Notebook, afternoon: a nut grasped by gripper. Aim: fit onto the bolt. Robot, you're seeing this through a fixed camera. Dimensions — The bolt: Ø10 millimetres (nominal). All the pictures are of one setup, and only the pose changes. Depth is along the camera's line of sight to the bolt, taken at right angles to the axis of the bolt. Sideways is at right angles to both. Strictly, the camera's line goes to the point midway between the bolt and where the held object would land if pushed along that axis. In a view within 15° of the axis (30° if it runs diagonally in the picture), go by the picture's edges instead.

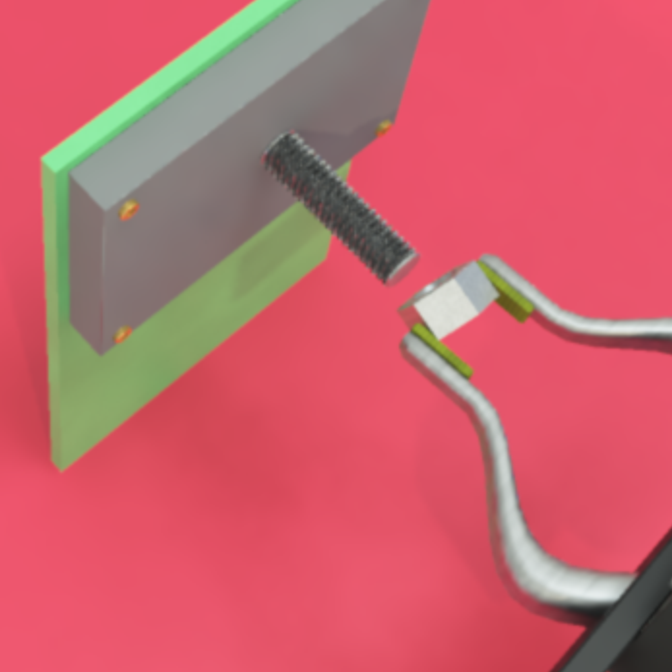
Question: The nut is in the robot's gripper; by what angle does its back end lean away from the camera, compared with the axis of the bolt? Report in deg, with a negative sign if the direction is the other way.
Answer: 17

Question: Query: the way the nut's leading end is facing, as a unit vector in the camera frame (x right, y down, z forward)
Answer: [-0.56, -0.82, 0.12]

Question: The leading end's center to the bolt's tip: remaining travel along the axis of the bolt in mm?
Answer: 5.8 mm

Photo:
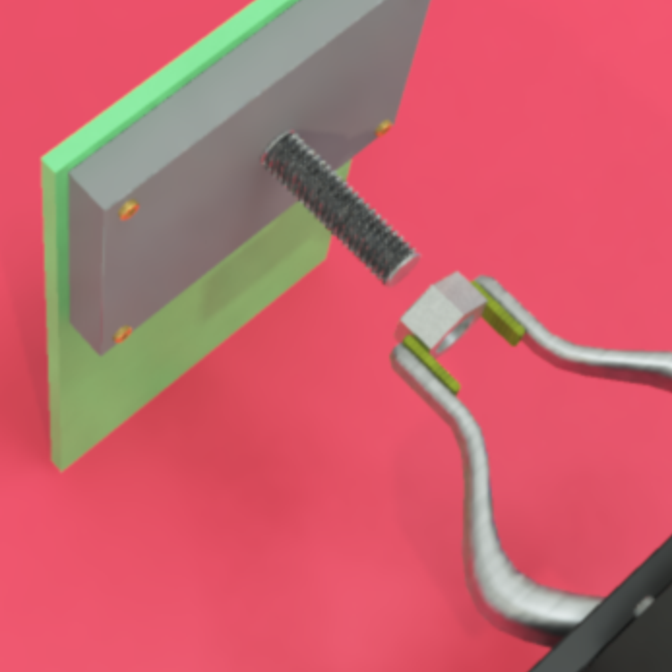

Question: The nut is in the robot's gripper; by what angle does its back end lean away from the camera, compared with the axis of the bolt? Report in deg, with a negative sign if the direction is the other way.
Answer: 0

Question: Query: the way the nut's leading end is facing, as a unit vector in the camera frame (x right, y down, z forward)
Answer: [-0.64, -0.65, 0.41]

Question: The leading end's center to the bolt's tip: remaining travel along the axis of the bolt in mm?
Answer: 6.5 mm

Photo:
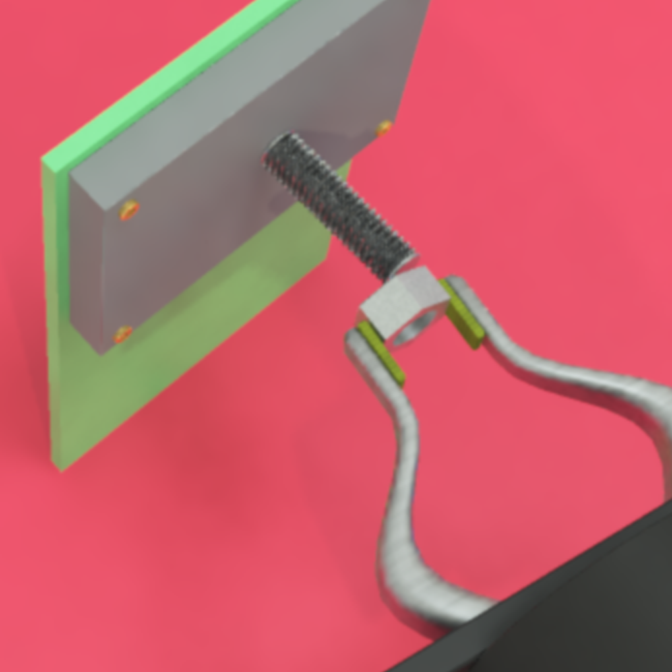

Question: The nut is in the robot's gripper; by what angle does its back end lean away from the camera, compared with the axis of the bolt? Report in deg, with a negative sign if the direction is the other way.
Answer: -3

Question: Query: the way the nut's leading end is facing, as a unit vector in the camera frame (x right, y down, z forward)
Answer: [-0.53, -0.71, 0.45]

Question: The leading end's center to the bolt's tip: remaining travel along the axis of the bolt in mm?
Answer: 1.4 mm

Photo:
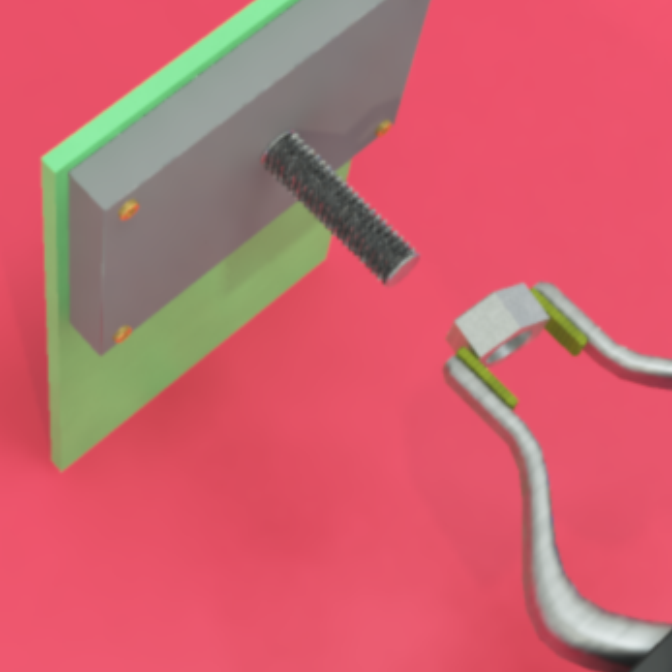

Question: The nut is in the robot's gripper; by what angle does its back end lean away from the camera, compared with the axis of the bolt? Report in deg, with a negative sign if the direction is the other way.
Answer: -3

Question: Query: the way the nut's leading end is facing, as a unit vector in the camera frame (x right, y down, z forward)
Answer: [-0.49, -0.76, 0.44]

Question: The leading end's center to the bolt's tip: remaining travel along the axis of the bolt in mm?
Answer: 17.6 mm

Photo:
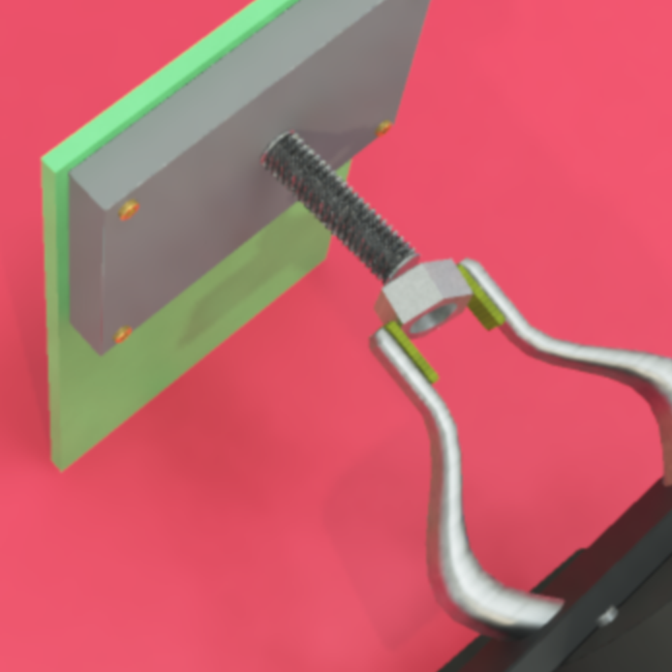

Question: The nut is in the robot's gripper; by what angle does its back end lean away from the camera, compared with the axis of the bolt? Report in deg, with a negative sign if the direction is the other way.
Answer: -5

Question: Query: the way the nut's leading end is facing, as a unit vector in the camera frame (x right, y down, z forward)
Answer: [-0.42, -0.78, 0.47]

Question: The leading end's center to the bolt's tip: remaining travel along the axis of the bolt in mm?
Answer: 2.2 mm

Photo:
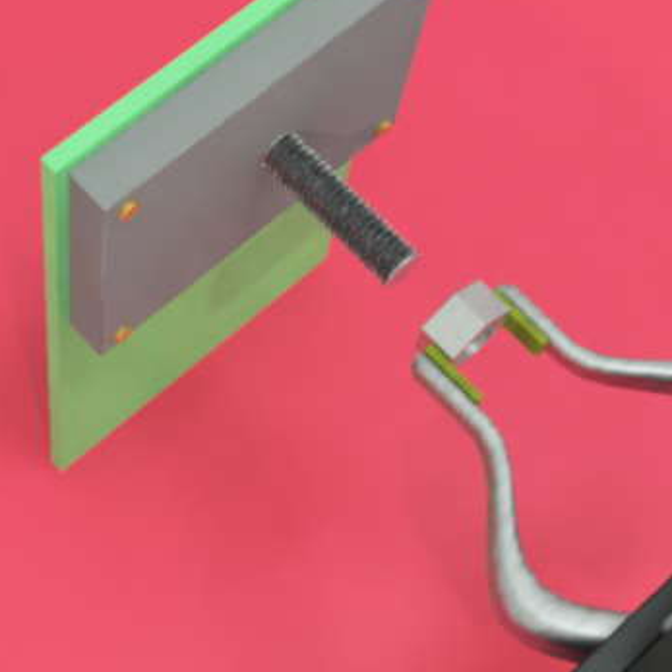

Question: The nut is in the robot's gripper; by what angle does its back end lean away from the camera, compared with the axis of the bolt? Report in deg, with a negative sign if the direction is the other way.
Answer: 0

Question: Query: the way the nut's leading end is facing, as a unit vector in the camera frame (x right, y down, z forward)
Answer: [-0.64, -0.65, 0.41]

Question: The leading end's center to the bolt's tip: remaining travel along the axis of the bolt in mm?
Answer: 11.4 mm

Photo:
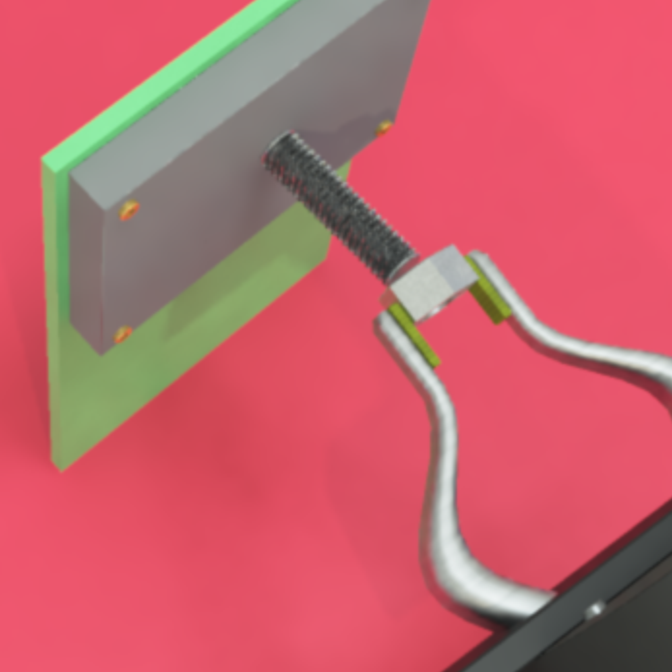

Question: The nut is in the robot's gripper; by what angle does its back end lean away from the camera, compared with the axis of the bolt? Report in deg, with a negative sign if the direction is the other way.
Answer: 6

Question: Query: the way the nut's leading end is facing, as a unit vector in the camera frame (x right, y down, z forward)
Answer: [-0.56, -0.77, 0.30]

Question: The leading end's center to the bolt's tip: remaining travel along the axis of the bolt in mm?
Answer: 2.1 mm

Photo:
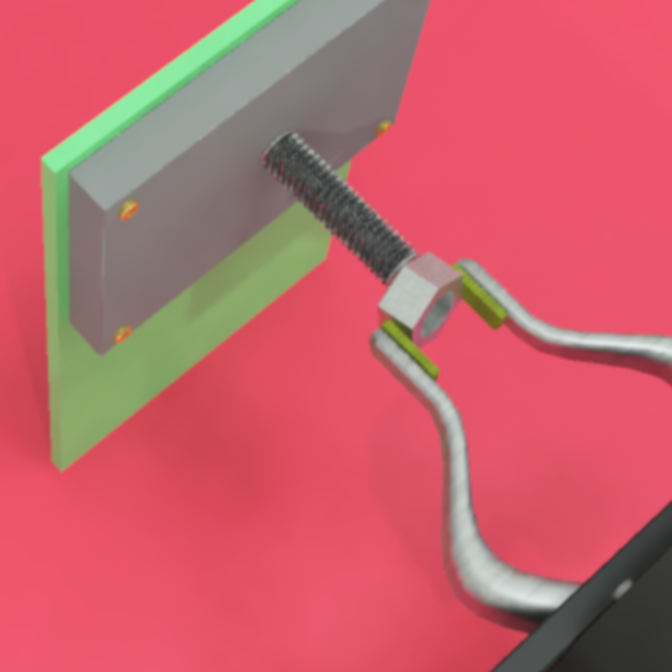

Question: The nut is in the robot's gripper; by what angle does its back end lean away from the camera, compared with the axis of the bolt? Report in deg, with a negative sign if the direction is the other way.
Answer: -7

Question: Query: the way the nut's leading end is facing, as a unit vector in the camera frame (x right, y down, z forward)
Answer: [-0.70, -0.48, 0.53]

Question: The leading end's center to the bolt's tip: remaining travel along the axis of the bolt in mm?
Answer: 2.5 mm
